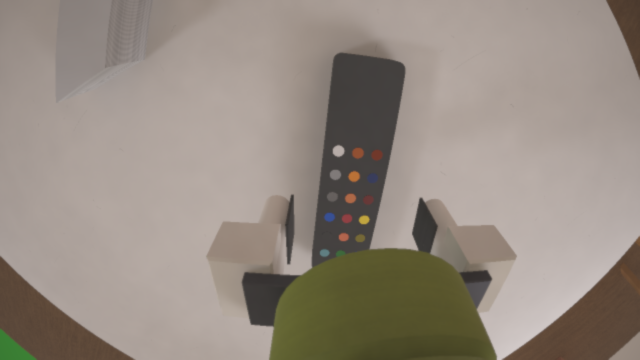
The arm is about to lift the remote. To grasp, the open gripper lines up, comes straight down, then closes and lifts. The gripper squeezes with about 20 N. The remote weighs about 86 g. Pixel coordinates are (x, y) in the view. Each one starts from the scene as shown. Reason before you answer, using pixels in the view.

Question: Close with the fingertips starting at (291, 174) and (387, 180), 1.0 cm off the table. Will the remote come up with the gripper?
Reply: Way in: clear.
The fingers overlap it by 0.7 cm from their tips.
Width at the pads: 4.1 cm
Once gripped, the pads press on it head-on.
Weight: about 86 g
Center of mass: (352, 176), 0.1 cm horizontally from the middle of where it's gripped
The pads can hold that.
Answer: Yes

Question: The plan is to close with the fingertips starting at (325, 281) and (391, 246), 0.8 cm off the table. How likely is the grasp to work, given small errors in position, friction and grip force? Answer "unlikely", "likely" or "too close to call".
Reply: Way in: clear.
The fingers overlap it by 0.8 cm from their tips.
They meet a corner or a slope.
That's too steep for friction to hold.
Answer: unlikely

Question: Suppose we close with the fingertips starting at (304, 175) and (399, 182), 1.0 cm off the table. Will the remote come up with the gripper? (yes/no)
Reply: Way in: clear.
The fingers overlap it by 0.7 cm from their tips.
Width at the pads: 4.1 cm
Once gripped, the pads press on it head-on.
Weight: about 86 g
Center of mass: (352, 176), 0.1 cm horizontally from the middle of where it's gripped
The pads can hold that.
Answer: yes
